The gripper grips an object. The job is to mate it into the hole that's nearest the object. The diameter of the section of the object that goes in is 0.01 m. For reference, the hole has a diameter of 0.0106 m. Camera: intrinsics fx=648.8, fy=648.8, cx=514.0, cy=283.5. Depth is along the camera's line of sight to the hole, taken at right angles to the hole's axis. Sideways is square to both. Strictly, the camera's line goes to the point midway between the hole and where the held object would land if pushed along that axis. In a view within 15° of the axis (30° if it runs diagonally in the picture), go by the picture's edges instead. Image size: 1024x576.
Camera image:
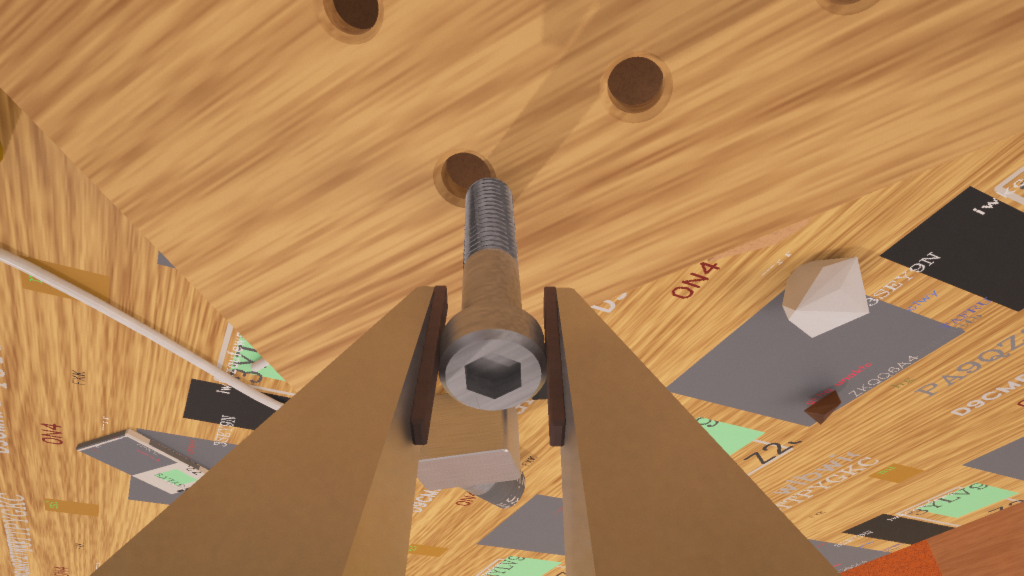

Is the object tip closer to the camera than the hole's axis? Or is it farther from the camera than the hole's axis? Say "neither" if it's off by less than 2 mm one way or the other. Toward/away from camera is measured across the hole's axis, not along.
neither
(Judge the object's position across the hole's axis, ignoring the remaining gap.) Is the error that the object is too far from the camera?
Yes
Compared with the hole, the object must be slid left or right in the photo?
Left
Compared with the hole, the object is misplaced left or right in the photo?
Right
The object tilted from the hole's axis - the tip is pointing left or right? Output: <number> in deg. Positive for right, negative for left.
-9
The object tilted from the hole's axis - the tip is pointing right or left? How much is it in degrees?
9° left
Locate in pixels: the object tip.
(489, 197)
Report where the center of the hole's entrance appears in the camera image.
(464, 179)
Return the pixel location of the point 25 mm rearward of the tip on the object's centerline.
(490, 263)
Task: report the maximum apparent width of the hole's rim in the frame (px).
51
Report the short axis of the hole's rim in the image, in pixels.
45
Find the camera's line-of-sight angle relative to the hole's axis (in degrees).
27
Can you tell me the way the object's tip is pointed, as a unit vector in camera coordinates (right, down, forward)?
[-0.04, -0.57, 0.82]
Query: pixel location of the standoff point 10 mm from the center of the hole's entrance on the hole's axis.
(454, 200)
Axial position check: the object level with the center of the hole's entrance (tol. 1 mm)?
Yes
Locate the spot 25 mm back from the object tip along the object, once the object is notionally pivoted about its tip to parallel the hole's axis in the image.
(466, 260)
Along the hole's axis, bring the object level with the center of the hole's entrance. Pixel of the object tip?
(489, 195)
